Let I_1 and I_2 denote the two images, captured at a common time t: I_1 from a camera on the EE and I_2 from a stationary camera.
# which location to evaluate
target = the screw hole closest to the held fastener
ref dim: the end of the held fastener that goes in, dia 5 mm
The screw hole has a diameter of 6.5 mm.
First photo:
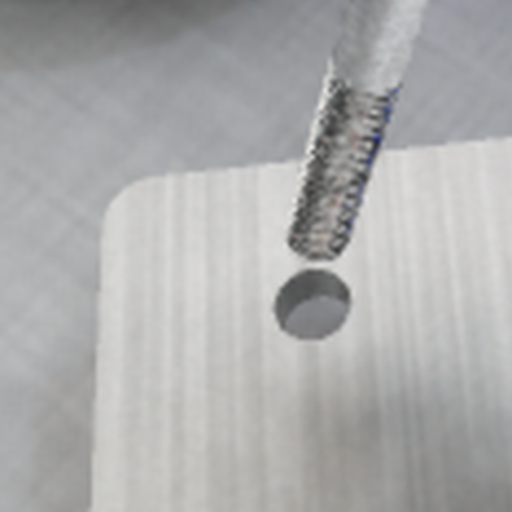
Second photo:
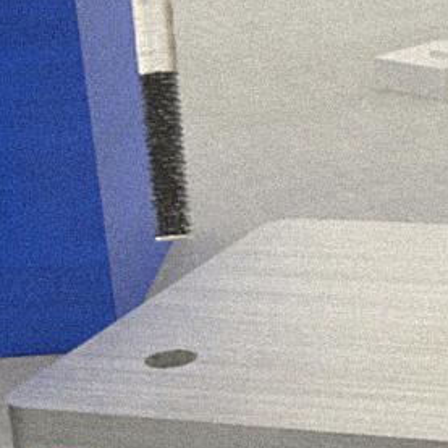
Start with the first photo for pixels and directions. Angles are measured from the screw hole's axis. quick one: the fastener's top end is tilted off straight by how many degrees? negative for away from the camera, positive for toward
-5°
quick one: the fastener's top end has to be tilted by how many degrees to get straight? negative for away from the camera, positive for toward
+5°
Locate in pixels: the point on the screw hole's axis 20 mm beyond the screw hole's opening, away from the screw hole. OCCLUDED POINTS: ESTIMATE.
[279, 190]
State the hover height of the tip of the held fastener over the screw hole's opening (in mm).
14.3 mm
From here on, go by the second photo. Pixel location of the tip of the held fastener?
[173, 239]
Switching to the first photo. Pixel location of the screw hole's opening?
[312, 304]
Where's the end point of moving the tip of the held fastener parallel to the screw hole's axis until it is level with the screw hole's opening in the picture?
[335, 315]
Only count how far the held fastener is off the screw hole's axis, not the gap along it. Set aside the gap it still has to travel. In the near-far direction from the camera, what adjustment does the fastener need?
Move it farther from the camera.
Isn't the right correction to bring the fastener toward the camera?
No
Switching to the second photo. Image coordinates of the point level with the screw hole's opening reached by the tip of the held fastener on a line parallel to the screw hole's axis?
[187, 354]
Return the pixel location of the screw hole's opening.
[170, 358]
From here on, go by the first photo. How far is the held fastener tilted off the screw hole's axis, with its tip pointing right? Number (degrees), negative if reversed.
-18
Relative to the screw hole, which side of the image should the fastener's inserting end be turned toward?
Right
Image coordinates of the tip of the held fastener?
[315, 238]
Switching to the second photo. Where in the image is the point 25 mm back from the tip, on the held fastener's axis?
[153, 26]
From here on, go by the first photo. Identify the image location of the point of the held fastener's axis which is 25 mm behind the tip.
[385, 6]
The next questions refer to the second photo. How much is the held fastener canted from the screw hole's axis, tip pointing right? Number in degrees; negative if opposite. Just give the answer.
-1
